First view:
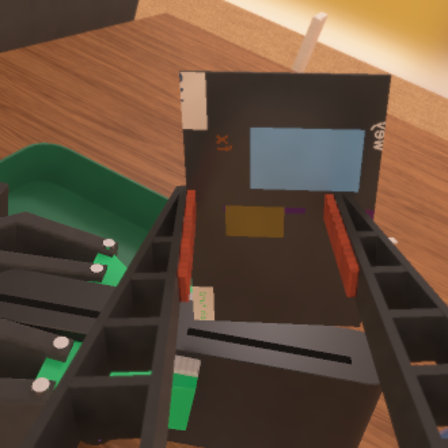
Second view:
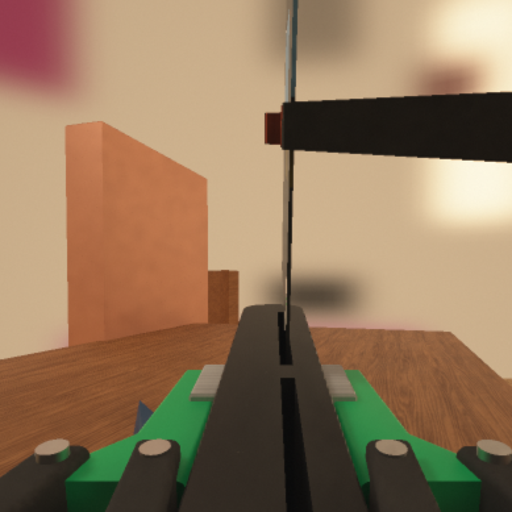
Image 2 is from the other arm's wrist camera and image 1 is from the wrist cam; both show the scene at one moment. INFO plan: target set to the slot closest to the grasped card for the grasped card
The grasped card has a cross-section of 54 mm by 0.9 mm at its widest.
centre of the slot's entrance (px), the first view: (269, 345)
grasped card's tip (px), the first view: (276, 322)
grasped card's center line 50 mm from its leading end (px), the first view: (280, 192)
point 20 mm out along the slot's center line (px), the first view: (282, 301)
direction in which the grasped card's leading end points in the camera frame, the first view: [0.00, 0.90, 0.43]
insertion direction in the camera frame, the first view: [-0.18, 0.89, 0.42]
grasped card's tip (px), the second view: (284, 296)
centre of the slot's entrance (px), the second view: (283, 332)
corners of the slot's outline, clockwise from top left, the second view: (277, 311), (285, 311), (293, 365), (279, 365)
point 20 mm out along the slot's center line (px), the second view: (283, 266)
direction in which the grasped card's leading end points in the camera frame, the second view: [-0.01, 0.93, 0.37]
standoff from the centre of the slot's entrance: 11.0 mm
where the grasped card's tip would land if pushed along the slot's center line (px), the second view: (284, 332)
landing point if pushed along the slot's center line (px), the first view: (269, 346)
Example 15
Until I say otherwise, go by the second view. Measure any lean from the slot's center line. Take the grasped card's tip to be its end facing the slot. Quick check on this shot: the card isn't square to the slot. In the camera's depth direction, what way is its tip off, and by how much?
Away from the camera, 11°
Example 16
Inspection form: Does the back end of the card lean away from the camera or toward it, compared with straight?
The back end leans 11° toward the camera.
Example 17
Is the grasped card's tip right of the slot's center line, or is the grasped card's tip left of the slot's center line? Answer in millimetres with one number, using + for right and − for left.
0.3
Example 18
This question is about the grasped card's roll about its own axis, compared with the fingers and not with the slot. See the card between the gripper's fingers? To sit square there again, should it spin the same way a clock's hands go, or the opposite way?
It should spin the opposite way to a clock's hands, by 6°.
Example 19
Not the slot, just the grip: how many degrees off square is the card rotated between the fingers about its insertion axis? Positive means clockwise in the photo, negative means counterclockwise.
6°
